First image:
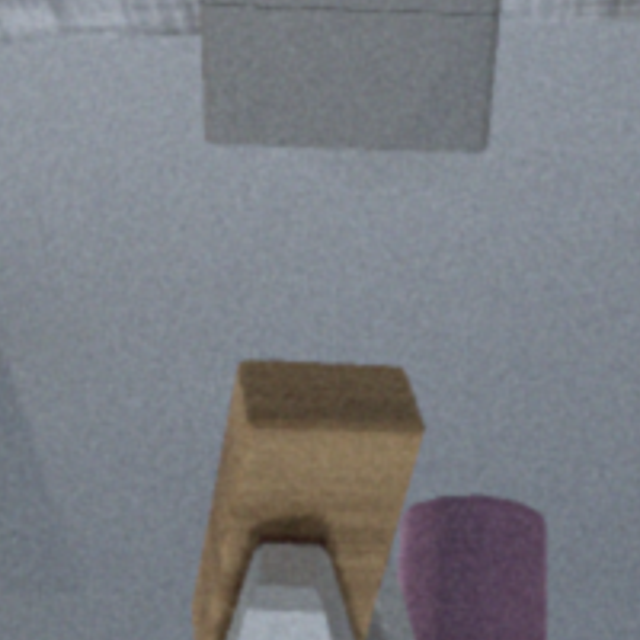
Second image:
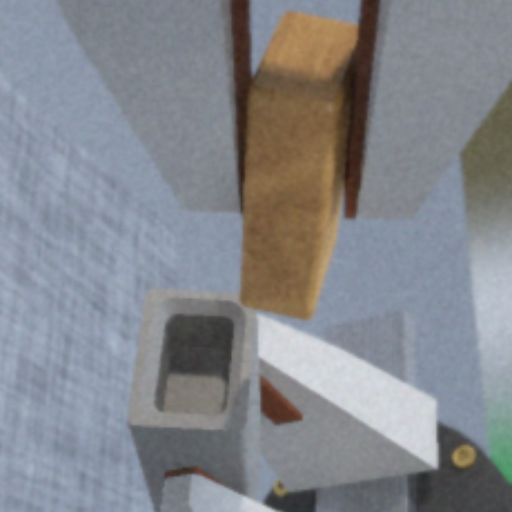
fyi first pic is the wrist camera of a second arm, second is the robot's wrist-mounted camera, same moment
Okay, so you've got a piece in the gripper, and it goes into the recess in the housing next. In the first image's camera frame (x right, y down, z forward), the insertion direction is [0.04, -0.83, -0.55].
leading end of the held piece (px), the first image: [331, 391]
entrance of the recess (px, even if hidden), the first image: [347, 100]
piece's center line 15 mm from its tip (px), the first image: [300, 522]
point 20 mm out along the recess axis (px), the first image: [341, 292]
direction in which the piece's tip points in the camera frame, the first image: [0.21, -0.84, -0.50]
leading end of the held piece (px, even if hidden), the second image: [288, 273]
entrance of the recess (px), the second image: [194, 356]
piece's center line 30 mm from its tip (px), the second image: [309, 58]
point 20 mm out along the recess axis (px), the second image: [182, 274]
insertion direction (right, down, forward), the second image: [-0.03, 0.49, 0.87]
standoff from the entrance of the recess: 20.7 mm
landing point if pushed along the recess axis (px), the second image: [287, 358]
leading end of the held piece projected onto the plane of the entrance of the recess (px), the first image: [337, 181]
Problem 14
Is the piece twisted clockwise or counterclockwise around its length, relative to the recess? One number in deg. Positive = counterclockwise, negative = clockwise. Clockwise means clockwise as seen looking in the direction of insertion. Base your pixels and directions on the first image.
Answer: -11
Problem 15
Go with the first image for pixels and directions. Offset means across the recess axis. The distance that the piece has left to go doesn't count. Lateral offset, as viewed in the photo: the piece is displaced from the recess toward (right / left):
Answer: Left
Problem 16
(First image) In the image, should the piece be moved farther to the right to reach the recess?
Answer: Yes
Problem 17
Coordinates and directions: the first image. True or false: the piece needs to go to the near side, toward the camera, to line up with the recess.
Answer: False
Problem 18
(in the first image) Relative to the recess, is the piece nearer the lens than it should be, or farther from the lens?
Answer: Nearer
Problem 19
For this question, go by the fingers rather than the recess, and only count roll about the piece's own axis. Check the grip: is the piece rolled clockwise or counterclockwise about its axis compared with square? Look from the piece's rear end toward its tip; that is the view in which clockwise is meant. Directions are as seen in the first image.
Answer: clockwise
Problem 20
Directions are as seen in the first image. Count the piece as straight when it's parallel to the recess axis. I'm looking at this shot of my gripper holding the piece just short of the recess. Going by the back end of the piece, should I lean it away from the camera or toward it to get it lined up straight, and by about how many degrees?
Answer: Away from the camera, 3°
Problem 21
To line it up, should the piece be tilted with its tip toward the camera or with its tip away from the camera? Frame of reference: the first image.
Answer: Tilt it 3° with its tip toward the camera.
